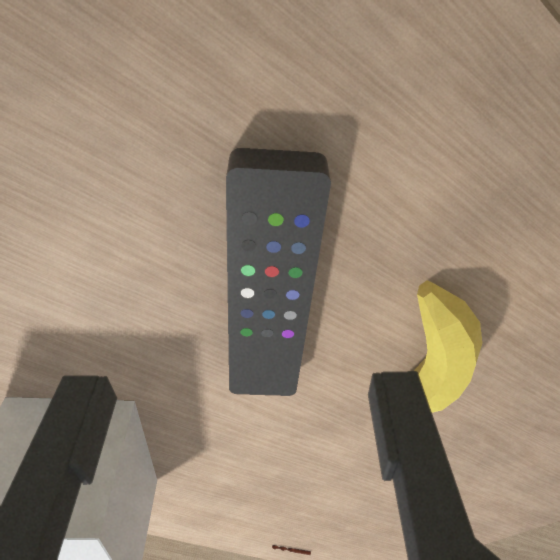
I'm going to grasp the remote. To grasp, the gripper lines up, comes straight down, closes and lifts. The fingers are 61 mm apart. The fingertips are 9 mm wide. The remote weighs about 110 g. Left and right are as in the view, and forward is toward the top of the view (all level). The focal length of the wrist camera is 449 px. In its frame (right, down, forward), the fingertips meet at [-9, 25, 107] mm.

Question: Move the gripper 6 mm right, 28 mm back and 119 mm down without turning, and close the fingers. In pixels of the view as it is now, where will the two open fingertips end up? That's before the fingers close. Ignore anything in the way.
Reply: [206, 205] and [335, 203]

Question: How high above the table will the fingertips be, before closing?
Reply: 7 mm

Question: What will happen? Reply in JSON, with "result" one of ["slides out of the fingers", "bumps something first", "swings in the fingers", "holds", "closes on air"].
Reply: {"result": "holds"}

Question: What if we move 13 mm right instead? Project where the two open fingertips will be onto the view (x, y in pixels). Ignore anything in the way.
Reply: [168, 387] and [424, 383]

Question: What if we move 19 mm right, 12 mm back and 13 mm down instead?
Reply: [204, 370] and [424, 367]

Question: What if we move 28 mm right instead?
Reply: [229, 385] and [486, 382]
